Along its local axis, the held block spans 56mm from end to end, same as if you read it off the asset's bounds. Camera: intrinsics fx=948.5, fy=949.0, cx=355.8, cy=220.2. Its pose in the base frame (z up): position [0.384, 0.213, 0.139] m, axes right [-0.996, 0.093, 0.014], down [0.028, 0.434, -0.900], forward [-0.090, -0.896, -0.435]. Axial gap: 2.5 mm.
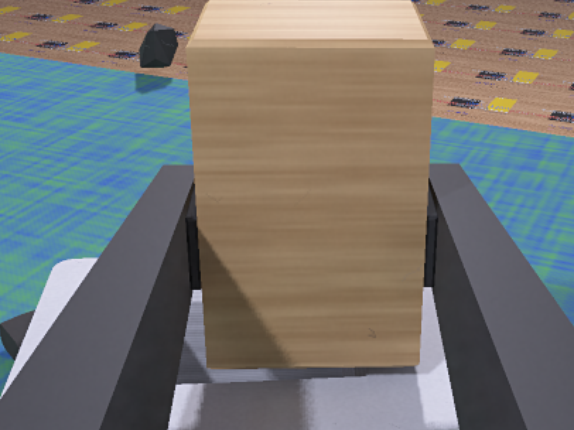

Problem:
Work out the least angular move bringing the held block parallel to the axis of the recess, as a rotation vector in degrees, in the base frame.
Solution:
[0, 0, 0]
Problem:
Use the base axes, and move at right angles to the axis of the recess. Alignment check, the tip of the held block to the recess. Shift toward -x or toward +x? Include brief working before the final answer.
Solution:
Move to the right ≈ -11.2 mm, along [-1.00, 0.01, 0.00]
Move further from the camera ≈ 3.9 mm, along [-0.01, -1.00, 0.00]
x: -11.2 × -1.0 + 3.9 × -0.01 = 11.2 mm
Answer: +x
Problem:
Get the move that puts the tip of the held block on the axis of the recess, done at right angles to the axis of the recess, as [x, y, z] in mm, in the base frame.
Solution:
[11.2, -4.0, 0.0]
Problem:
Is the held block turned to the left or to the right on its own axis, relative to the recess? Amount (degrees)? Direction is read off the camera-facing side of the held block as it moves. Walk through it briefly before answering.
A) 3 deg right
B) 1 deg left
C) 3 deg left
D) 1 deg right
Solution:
Across its leading end, its midline runs from (220, 328) to (405, 326)
Matched to the recess, that would run from (219, 330) to (405, 323)
So it's rolled about 3° to the left
Answer: C
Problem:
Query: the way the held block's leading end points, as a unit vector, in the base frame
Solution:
[0.00, 0.01, -1.00]
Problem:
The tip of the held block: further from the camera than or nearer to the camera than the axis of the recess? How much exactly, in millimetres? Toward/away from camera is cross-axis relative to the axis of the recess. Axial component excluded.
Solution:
nearer, 3.9 mm
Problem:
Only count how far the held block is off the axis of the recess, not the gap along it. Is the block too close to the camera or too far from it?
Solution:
Too close
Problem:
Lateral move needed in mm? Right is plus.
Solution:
-11.2 mm
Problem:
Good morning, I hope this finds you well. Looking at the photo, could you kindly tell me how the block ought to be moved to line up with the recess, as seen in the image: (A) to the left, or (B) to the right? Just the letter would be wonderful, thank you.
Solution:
A
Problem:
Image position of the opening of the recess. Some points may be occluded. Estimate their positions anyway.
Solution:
(251, 329)
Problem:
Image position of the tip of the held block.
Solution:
(313, 327)
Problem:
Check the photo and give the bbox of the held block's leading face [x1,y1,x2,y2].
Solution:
[213, 291, 412, 369]
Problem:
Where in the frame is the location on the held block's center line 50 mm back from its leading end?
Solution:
(311, 54)
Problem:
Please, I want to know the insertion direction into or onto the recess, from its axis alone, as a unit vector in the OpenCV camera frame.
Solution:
[-0.01, 0.90, 0.43]
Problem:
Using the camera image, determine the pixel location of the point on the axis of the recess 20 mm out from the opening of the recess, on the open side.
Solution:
(247, 232)
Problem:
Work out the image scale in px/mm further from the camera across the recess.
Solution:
2.9
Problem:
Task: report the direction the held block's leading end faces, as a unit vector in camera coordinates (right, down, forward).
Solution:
[-0.01, 0.90, 0.43]
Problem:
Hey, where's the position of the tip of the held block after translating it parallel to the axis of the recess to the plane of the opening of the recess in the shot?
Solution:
(313, 339)
